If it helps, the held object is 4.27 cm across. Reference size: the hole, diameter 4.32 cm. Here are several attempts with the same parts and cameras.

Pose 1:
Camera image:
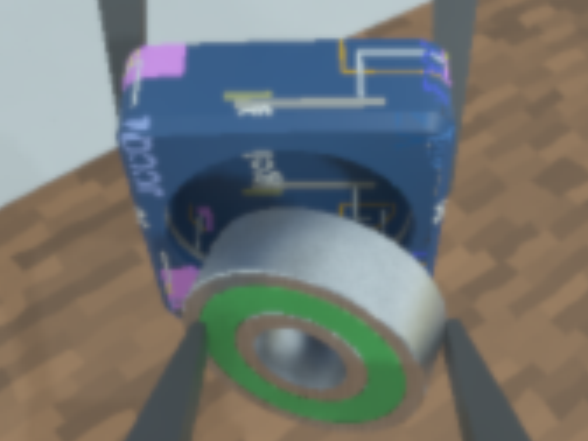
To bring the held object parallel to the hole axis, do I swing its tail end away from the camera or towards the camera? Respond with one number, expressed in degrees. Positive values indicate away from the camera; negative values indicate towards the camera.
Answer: 7

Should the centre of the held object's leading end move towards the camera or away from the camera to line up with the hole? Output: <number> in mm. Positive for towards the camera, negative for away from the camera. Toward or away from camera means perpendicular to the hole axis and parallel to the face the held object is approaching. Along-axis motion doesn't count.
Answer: 4.4

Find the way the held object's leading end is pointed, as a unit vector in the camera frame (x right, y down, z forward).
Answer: [0.34, -0.77, 0.54]

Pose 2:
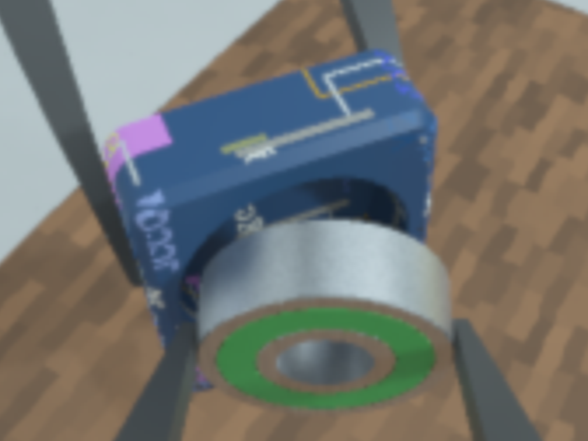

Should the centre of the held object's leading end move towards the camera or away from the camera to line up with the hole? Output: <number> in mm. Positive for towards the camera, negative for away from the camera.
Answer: -1.5

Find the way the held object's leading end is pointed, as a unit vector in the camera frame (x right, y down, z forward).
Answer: [0.01, -0.88, 0.48]

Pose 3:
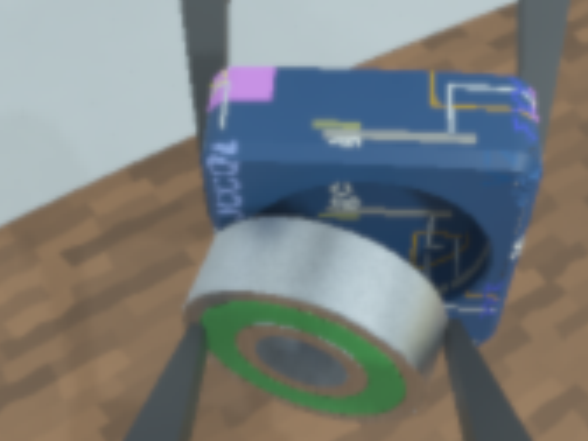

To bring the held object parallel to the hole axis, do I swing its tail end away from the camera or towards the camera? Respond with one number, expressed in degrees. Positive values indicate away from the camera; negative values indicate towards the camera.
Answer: -1

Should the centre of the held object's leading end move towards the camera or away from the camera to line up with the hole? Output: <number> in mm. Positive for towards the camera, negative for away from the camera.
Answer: 1.0

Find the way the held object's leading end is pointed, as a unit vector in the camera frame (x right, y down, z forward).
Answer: [0.33, -0.84, 0.43]
